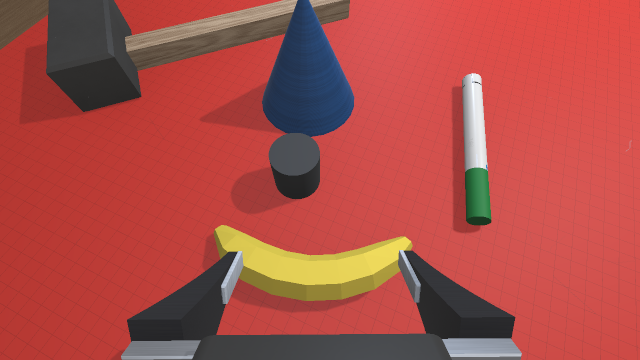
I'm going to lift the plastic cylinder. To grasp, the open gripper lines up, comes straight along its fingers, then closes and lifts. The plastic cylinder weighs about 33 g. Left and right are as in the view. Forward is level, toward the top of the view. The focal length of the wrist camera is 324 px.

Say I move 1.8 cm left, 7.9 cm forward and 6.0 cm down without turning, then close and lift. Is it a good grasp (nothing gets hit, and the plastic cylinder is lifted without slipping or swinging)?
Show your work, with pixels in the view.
Open fingertips: [248, 172] and [343, 171]
Their height above the table: 2.1 cm
Way in: clear.
The fingers overlap it by 1.9 cm from their tips.
Width at the pads: 3.4 cm
Once gripped, the pads press on it about 10° from head-on.
Weight: about 33 g
Center of mass: [296, 167]
The pads can hold that.
Answer: Yes.

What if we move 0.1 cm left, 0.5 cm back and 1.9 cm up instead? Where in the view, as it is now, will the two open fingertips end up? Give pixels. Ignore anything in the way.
[228, 257] and [407, 256]

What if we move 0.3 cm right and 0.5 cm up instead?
[248, 255] and [408, 253]

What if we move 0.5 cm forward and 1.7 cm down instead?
[251, 258] and [390, 257]
